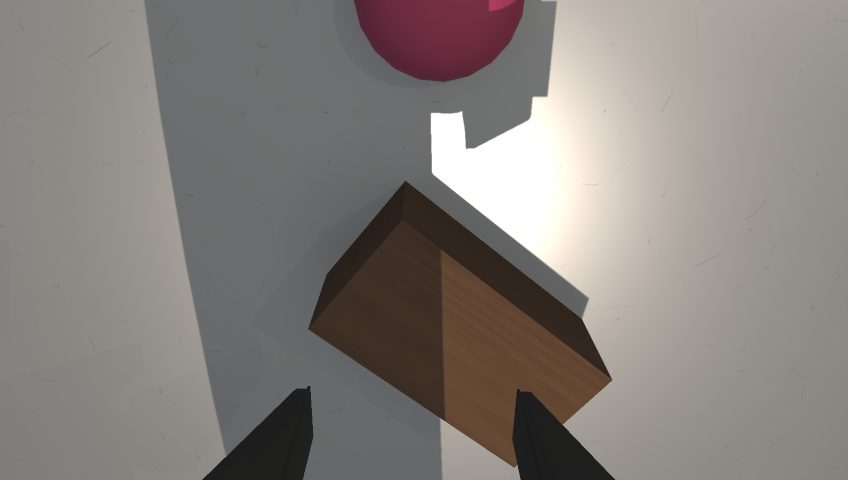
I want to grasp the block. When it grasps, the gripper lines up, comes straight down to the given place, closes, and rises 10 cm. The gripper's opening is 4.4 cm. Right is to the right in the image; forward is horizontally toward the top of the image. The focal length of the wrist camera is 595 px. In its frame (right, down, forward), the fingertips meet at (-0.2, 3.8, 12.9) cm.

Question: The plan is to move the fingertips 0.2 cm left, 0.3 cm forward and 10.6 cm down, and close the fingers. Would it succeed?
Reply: No.
